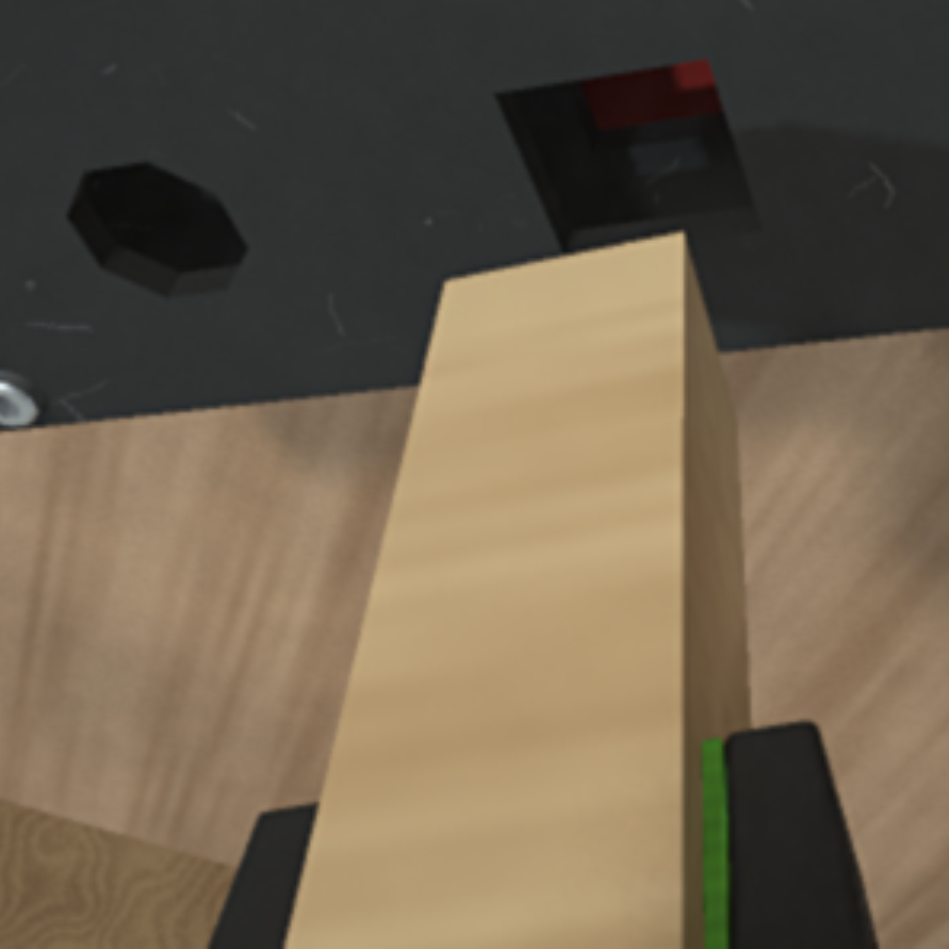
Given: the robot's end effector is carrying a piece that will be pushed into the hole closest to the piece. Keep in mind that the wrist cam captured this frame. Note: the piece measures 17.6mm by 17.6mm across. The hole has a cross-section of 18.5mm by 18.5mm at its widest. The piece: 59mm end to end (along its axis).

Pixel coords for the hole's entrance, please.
(631, 163)
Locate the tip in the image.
(595, 353)
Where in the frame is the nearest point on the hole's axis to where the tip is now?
(587, 346)
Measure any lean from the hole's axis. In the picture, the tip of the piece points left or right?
left
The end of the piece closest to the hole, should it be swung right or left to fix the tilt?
It should be swung right.
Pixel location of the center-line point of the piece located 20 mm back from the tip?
(580, 544)
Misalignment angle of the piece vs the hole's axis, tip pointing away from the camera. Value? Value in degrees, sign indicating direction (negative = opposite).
10.8
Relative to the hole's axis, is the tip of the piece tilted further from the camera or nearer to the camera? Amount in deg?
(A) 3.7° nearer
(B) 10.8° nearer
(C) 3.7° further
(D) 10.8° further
D
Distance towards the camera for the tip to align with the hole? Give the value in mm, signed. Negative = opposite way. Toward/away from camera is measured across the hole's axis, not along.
0.6
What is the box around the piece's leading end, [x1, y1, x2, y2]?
[445, 232, 737, 464]
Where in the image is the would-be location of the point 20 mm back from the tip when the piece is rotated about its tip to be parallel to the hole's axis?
(543, 577)
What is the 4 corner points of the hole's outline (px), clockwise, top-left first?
(493, 93), (707, 58), (763, 231), (564, 257)
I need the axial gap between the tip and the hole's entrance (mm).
21.7
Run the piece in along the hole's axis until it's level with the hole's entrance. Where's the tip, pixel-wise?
(638, 170)
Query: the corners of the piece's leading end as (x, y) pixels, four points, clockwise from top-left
(445, 281), (683, 232), (737, 422), (516, 464)
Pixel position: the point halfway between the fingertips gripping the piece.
(564, 848)
